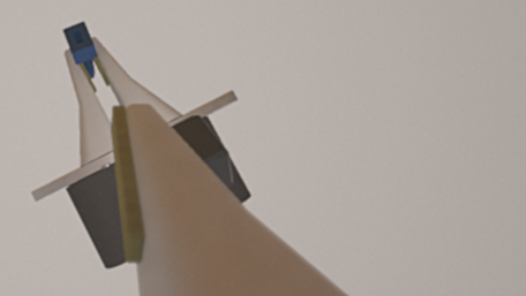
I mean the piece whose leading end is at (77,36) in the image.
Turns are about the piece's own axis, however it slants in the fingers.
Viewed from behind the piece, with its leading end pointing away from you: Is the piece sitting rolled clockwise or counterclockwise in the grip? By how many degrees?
7 degrees counterclockwise

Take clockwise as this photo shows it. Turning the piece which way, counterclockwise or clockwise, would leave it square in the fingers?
Counterclockwise

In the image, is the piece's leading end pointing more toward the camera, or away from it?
Toward

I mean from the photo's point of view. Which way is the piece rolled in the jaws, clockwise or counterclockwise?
Clockwise
